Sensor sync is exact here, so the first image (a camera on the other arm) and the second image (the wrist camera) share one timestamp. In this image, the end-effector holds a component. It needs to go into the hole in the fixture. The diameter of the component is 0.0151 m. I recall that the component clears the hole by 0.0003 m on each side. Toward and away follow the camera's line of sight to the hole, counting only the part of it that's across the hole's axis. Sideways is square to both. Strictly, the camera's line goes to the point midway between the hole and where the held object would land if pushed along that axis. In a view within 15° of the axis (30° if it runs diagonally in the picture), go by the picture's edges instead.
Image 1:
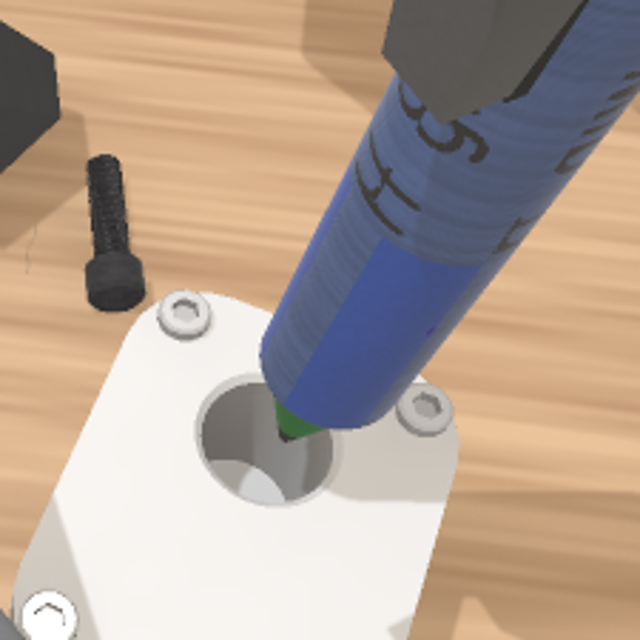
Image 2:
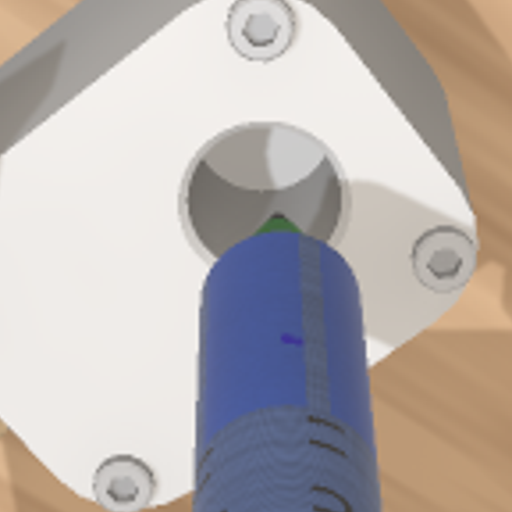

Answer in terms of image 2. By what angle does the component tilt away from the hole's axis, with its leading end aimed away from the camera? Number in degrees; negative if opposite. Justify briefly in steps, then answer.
Leading end at (277, 219)
50 mm back along its center line: (286, 479)
If it were straight, that would be at (284, 458)
The difference has a component of 21.1 px further from the camera
At about 10.85 px/mm, that's 21.1 / 10.85 = 1.9 mm
Its tail end leans asin(1.9 / 50) = 2° that way, so its leading end points nearer to the camera
Answer: -2
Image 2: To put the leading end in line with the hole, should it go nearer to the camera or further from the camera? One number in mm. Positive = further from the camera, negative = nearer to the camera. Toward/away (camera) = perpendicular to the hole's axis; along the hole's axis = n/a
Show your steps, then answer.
Image 2: leading end at (277, 219), hole at (264, 204)
Image 1: leading end at (285, 436), hole at (268, 437)
Let g be the gap along the axis, d the offset away from image 2's camera, and s the offset to the right in image 2
s ≈ 1.3 mm
In image 2 it looks 1.4 mm out along the axis: 0.37 g + 0.93 d - 0.01 s = 1.4
In image 1 it looks 1.0 mm out along the axis: 0.48 g - 0.46 d + 0.75 s = 1.0
Solving: g = 1.1 mm, d = 1.1 mm
Answer: -1.1
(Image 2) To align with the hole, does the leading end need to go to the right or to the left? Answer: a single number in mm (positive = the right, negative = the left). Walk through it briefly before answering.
Leading end at (277, 219), hole at (264, 204)
Gap along the axis ≈ 1.1 mm
Pushed straight in, it lands at (277, 214)
Its miss has a component of 12.8 px to the right
Scale that way ≈ 9.85 px/mm
Offset = 12.8 / 9.85 = 1.3 mm
Answer: -1.3
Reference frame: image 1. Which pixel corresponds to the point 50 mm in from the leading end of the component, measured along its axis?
(437, 194)
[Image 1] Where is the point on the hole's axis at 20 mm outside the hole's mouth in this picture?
(310, 356)
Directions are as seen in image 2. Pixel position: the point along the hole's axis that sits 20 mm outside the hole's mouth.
(265, 286)
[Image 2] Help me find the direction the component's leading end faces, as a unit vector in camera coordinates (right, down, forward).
[0.00, -0.56, 0.83]
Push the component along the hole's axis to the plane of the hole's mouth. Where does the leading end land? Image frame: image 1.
(283, 440)
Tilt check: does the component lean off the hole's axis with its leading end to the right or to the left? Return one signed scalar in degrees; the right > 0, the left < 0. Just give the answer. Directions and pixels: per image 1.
-2
